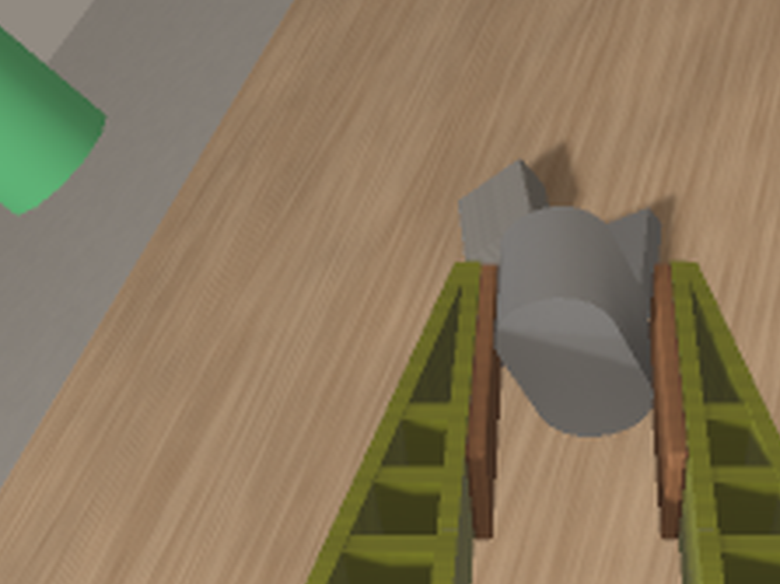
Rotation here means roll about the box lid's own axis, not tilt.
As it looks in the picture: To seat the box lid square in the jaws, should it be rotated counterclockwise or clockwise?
clockwise
